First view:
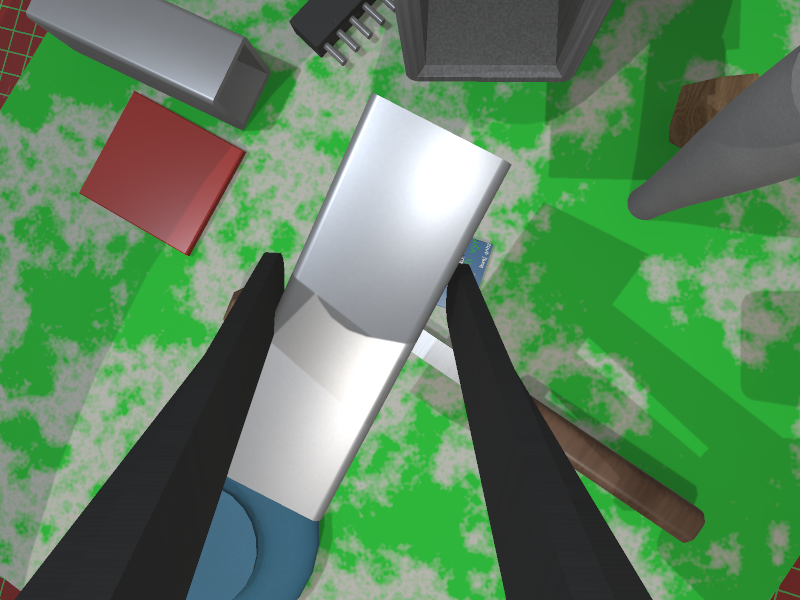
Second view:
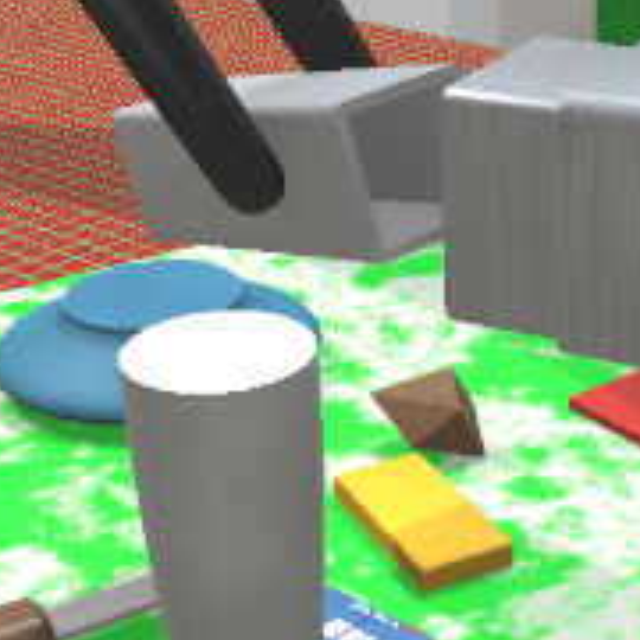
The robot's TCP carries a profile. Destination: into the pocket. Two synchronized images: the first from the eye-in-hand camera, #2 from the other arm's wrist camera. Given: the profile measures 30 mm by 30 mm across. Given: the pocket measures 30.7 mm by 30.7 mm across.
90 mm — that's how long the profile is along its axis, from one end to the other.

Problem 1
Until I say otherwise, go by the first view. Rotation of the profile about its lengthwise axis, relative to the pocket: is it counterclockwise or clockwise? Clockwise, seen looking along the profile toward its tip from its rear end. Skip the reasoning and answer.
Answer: Clockwise
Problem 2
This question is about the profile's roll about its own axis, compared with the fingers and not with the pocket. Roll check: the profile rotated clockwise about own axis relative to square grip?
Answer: No
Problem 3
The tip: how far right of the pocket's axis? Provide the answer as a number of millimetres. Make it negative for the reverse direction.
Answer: -9.9
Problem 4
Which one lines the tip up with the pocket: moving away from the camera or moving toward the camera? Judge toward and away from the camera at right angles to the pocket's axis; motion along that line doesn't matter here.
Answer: Toward
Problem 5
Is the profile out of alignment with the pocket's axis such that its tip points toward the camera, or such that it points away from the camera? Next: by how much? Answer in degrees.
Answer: Toward, 15 degrees
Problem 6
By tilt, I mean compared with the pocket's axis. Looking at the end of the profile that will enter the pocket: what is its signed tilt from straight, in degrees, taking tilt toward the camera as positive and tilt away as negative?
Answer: 15°
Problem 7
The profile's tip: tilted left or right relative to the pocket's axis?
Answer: Right
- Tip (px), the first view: [443, 135]
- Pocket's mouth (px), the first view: [495, 37]
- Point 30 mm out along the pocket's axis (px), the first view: [488, 181]
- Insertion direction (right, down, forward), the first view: [0.05, -1.00, 0.02]
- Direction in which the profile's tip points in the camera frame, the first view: [0.44, -0.86, -0.26]
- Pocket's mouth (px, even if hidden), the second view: [494, 174]
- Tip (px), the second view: [421, 162]
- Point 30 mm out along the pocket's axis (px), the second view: [341, 152]
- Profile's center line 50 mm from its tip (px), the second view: [280, 160]
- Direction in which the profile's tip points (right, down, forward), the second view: [0.66, 0.10, -0.75]
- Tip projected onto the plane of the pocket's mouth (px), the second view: [517, 176]
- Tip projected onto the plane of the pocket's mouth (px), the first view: [448, 46]
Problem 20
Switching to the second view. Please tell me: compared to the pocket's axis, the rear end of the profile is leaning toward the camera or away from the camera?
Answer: Away
